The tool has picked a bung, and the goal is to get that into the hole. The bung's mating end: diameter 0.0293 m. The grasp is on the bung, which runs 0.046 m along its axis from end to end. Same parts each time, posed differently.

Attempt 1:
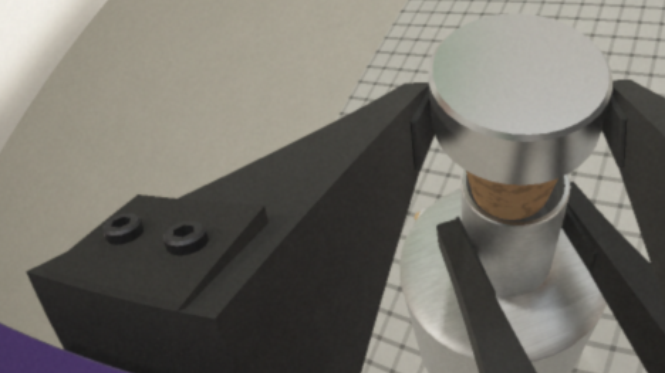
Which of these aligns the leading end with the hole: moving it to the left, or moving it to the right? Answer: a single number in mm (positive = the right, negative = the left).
+1.3

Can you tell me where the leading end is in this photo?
(510, 186)

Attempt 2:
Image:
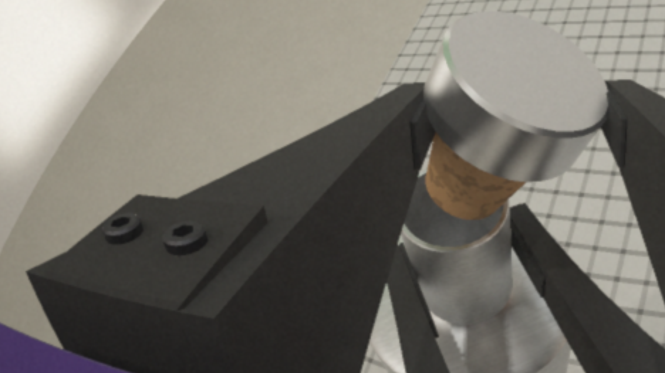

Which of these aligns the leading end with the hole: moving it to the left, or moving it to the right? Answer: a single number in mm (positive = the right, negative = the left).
-4.2

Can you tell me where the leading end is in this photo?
(464, 186)

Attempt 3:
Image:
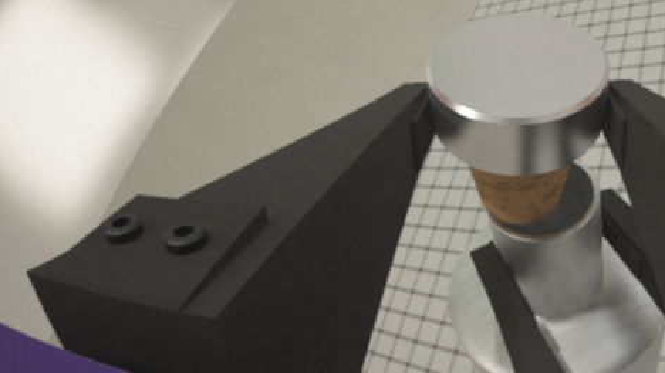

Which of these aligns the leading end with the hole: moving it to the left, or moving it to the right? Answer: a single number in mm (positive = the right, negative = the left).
+5.9

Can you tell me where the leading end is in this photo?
(519, 192)

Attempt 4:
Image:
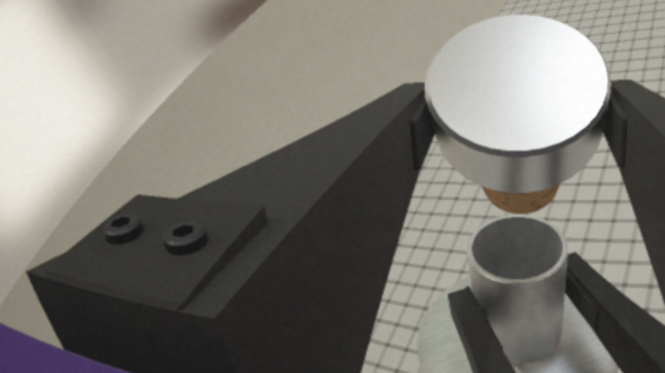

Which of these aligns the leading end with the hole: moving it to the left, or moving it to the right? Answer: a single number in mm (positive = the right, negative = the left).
-1.4

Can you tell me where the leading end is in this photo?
(520, 179)

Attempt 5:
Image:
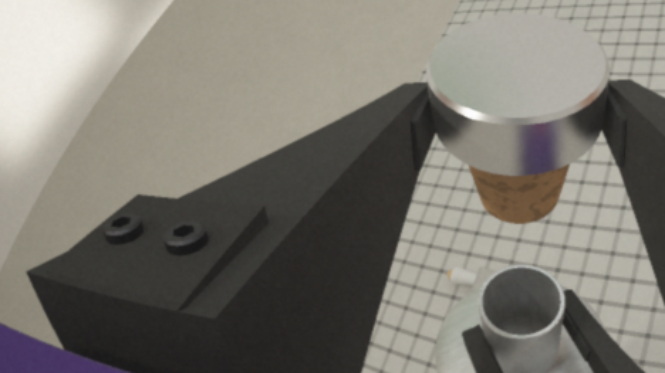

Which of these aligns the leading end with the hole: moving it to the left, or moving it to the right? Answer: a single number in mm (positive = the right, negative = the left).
0.0

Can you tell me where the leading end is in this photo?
(519, 192)

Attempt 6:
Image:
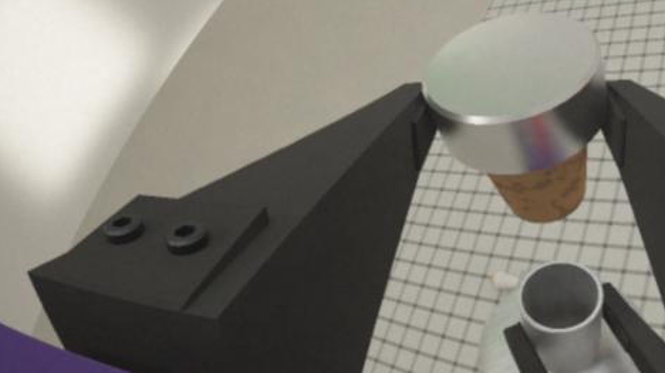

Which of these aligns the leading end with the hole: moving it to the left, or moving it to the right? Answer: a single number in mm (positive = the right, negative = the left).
+1.3

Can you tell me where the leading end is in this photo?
(546, 191)

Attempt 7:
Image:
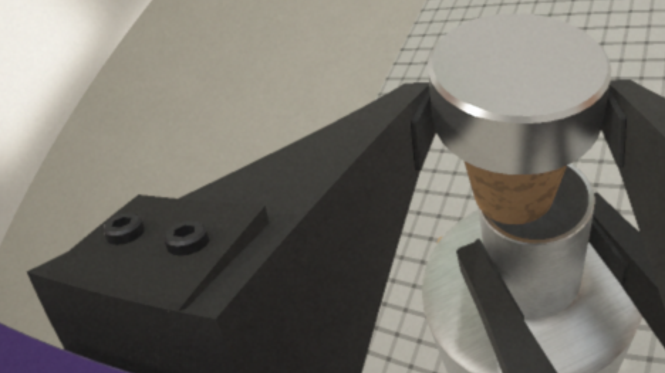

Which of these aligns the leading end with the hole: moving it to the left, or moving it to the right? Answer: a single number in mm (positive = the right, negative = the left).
+6.2

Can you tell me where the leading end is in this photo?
(513, 192)

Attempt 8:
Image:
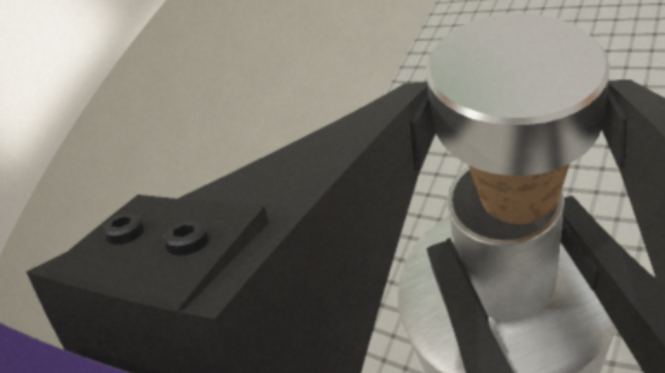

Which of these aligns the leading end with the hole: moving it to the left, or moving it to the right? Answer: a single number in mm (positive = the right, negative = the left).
-4.1

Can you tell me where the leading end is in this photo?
(519, 192)
